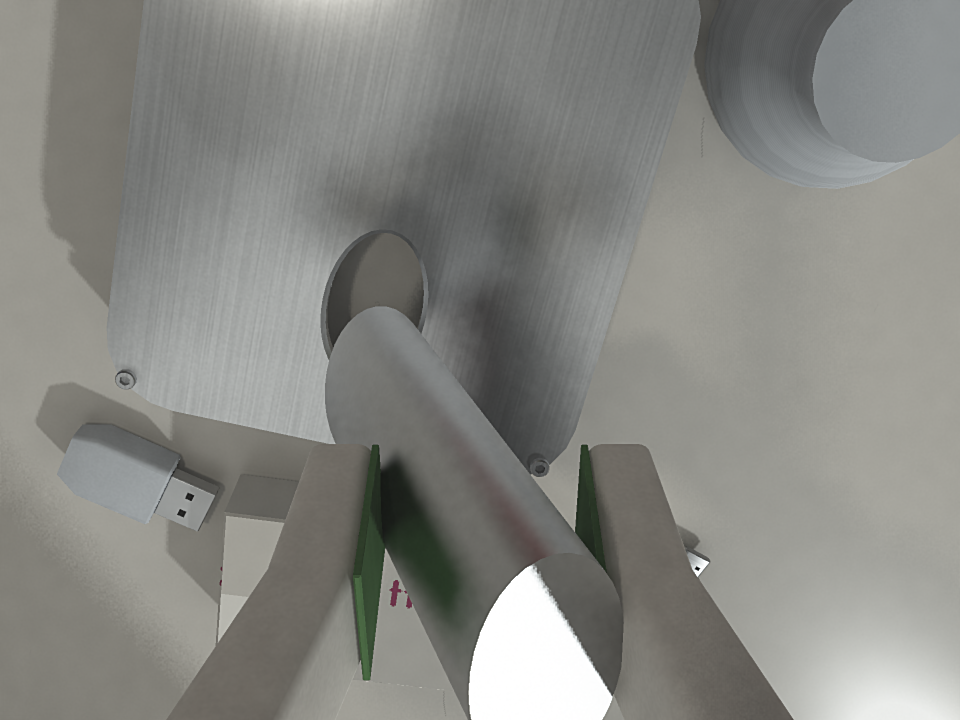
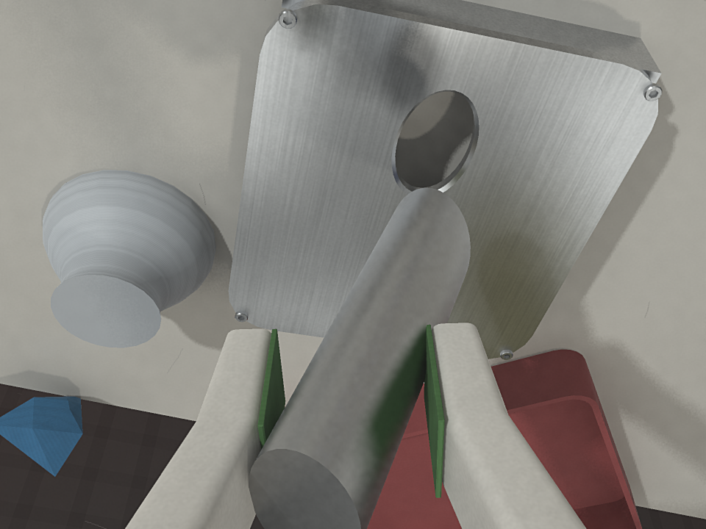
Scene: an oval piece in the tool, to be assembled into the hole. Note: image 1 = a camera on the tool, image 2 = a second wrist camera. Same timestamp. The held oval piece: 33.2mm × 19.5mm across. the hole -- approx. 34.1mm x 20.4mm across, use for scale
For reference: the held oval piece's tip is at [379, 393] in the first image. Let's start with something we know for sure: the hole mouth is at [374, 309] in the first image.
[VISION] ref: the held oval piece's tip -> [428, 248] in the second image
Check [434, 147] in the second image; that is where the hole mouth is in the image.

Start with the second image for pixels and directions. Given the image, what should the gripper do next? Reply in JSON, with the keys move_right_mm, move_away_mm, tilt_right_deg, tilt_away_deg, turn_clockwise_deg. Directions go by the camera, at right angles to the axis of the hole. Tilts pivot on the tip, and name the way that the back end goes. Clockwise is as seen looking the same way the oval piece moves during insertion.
{"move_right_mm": 4.2, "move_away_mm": 1.5, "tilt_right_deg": 19, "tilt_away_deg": 7, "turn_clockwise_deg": 14}

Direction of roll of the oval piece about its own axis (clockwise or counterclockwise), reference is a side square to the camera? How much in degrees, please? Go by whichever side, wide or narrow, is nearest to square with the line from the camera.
Counterclockwise, 17°
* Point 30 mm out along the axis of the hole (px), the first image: [360, 362]
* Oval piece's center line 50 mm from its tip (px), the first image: [479, 557]
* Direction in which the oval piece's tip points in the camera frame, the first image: [-0.35, -0.41, 0.84]
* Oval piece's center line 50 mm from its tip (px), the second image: [353, 409]
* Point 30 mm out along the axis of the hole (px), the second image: [443, 218]
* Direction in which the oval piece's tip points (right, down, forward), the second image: [0.35, -0.61, 0.71]
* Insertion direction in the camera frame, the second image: [0.01, -0.69, 0.72]
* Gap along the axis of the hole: 41.7 mm
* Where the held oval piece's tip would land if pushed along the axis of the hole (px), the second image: [418, 145]
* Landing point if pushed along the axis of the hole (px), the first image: [394, 314]
